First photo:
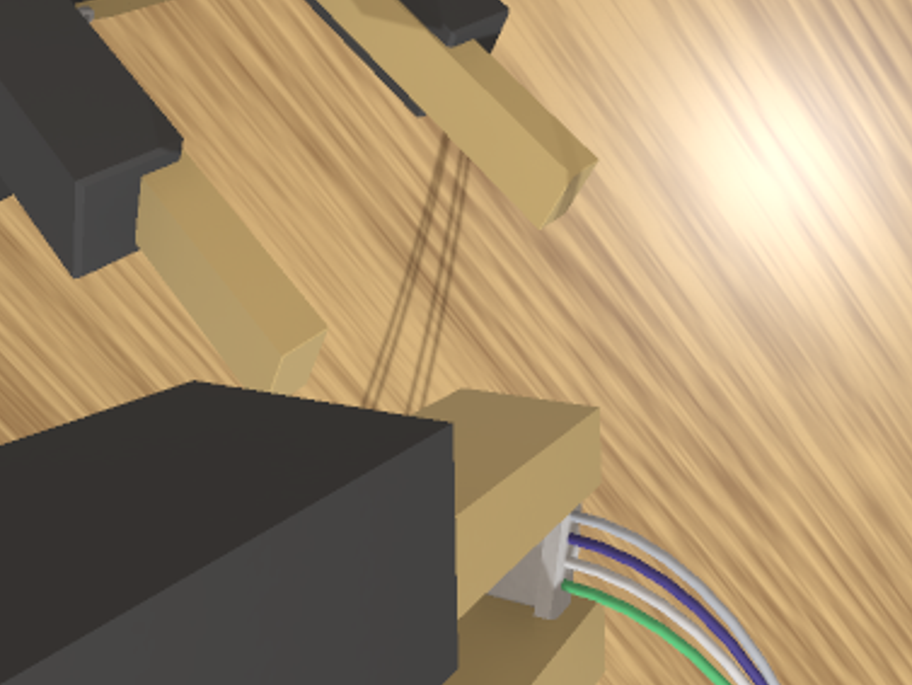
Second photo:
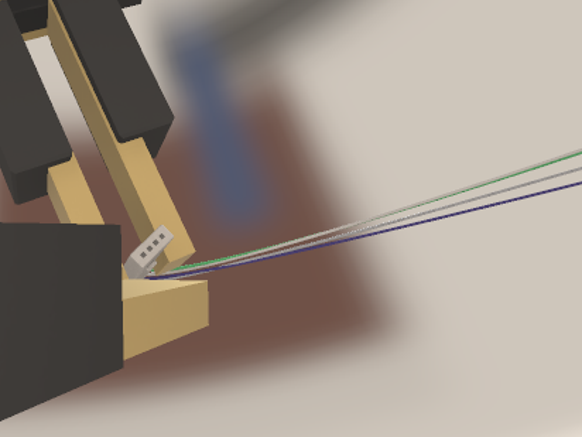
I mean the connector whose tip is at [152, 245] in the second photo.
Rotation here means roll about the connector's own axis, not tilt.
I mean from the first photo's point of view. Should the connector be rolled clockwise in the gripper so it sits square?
no

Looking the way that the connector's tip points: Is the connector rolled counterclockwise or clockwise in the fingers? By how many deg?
clockwise, 22 degrees

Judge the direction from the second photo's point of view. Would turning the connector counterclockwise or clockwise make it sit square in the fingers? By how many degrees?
clockwise, 22 degrees

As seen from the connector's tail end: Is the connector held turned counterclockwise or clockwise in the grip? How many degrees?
clockwise, 22 degrees
